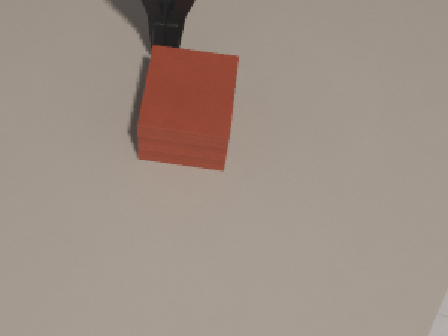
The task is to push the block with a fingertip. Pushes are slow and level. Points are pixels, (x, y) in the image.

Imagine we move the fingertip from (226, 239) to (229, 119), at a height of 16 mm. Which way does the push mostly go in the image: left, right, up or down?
up

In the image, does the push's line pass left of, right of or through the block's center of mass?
Right of it

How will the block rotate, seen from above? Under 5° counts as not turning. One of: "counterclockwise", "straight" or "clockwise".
counterclockwise
